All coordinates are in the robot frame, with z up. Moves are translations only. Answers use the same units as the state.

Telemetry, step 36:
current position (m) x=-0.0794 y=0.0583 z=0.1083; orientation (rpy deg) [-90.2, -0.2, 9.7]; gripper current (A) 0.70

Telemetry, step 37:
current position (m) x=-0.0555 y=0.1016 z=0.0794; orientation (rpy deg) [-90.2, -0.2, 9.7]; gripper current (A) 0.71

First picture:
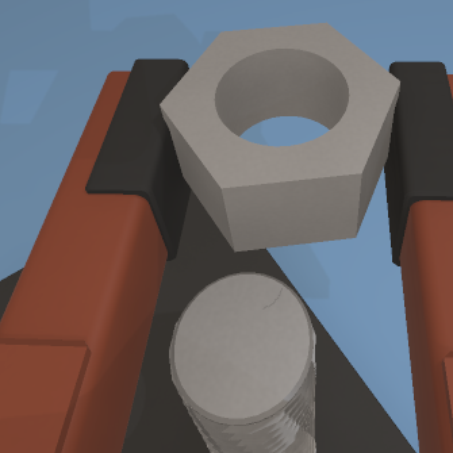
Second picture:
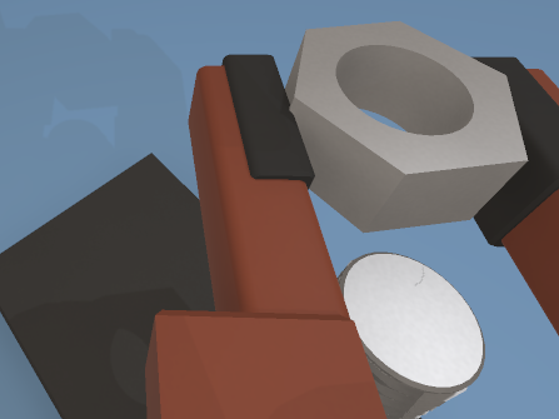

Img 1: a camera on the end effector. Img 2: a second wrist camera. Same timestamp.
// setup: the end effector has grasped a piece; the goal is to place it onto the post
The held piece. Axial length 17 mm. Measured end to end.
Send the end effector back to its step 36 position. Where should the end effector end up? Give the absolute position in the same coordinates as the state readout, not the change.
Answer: x=-0.0794 y=0.0583 z=0.1083
